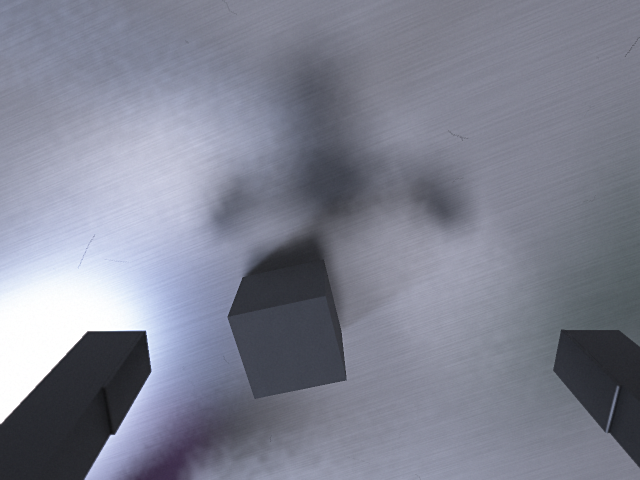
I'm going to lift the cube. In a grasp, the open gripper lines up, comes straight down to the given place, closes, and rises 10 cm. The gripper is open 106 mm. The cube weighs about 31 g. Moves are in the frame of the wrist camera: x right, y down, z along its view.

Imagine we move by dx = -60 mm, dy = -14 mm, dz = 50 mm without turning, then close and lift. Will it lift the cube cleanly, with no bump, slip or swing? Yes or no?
No
